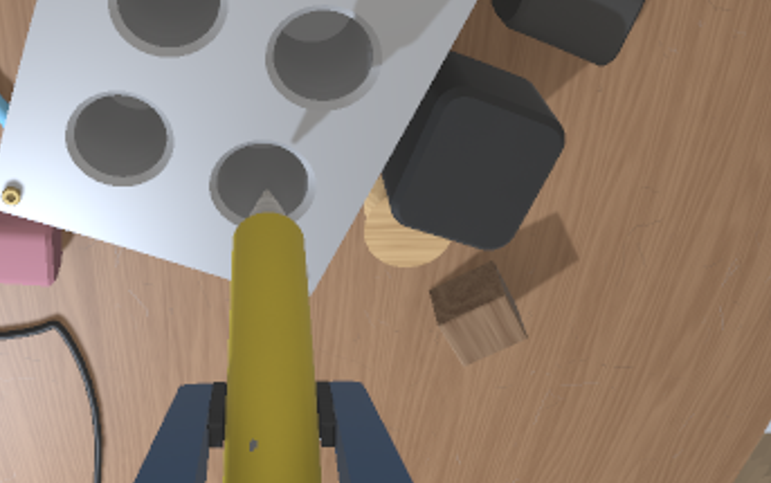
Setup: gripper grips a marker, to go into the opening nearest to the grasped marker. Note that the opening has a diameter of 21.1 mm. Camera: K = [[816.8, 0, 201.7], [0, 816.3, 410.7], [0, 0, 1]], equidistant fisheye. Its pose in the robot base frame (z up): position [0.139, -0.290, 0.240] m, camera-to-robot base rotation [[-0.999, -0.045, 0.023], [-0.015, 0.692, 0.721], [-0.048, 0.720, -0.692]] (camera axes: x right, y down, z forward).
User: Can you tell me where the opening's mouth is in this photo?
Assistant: (262, 187)
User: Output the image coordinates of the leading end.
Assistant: (267, 192)
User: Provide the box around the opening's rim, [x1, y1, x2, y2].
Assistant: [216, 146, 308, 225]
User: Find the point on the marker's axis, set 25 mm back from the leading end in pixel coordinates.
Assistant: (268, 257)
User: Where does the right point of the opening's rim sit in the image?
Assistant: (308, 186)
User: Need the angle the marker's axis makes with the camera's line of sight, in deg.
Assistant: 31
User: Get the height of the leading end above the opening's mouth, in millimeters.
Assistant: 6.7
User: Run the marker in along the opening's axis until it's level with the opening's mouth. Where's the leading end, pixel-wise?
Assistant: (266, 177)
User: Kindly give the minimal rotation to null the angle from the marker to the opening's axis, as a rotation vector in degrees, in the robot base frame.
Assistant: [0, 0, 0]
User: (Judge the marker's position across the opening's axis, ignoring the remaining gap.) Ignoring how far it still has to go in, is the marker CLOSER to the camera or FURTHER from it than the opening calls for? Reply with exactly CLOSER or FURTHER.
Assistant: CLOSER
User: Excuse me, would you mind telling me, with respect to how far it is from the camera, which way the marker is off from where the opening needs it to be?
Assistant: Too near the camera
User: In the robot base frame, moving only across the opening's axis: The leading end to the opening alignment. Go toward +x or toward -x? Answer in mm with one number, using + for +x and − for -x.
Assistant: +0.7
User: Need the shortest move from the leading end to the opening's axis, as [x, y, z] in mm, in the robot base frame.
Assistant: [0.7, 2.6, 0.0]
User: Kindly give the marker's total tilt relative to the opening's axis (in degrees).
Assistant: 0
